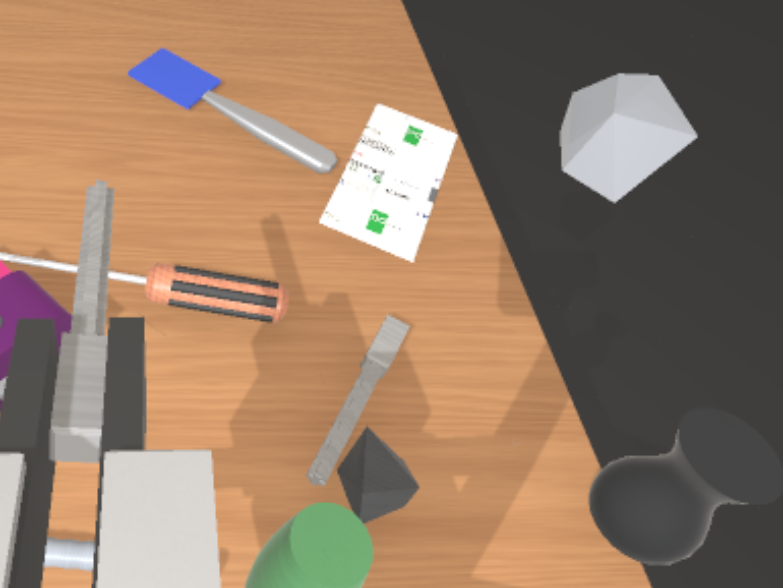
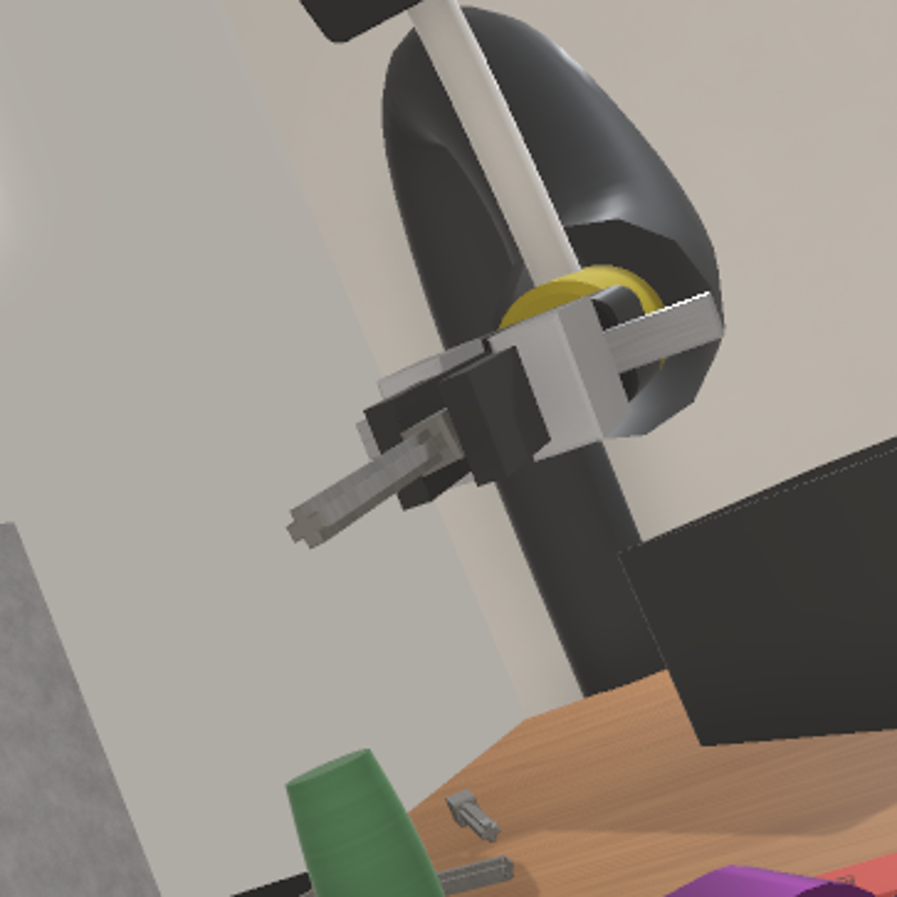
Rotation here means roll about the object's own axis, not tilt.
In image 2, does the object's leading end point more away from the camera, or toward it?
toward

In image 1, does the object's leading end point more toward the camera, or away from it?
away

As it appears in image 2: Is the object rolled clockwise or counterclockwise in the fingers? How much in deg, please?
counterclockwise, 7°
